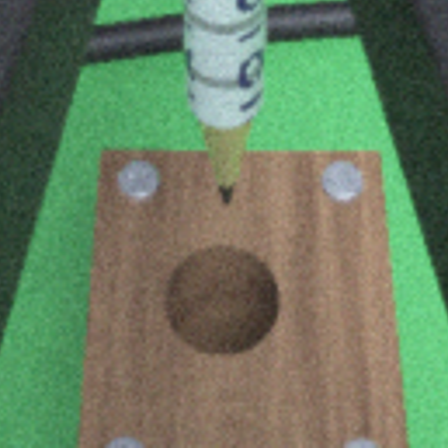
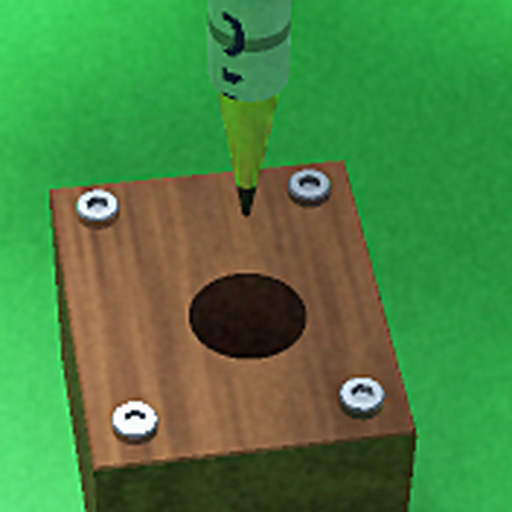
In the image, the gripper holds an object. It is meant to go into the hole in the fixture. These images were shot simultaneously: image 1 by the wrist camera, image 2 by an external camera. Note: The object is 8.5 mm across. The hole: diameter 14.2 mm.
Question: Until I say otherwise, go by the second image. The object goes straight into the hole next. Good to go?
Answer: Yes. It's lined up and straight, so guide it straight in.
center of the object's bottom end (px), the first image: (226, 202)
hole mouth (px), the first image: (222, 299)
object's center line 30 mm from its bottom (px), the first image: (224, 31)
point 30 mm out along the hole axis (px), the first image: (219, 147)
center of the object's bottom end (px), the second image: (246, 213)
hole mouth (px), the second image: (247, 315)
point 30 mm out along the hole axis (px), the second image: (251, 120)
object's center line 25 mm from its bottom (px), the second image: (249, 33)
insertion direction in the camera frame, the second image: [-0.02, 0.56, 0.83]
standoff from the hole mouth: 18 mm
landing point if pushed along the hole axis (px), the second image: (244, 324)
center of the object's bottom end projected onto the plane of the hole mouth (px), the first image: (227, 288)
